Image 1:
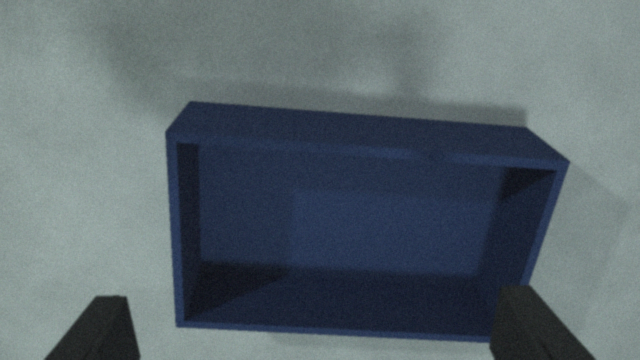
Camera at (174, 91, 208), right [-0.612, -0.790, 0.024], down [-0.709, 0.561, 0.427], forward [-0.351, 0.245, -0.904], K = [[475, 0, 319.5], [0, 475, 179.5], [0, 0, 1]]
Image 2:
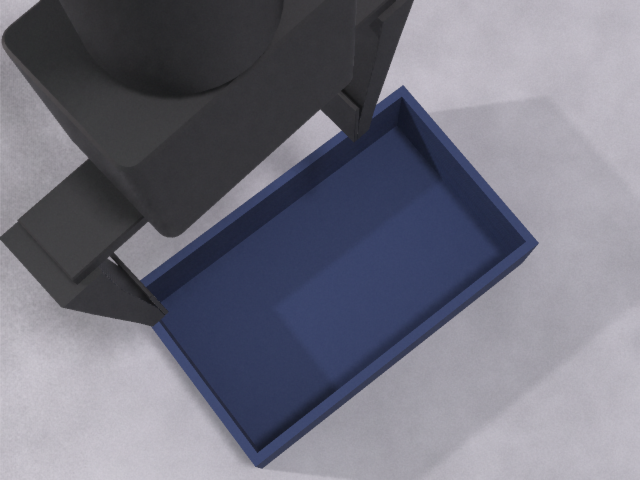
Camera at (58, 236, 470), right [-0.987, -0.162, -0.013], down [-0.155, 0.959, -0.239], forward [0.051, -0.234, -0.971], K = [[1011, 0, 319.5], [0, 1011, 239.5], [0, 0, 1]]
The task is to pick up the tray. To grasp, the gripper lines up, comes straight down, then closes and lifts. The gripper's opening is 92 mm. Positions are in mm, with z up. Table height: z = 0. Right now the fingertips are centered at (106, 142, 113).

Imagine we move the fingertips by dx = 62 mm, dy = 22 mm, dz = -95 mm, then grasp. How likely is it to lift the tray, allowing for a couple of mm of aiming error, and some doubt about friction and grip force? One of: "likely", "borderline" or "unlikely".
unlikely
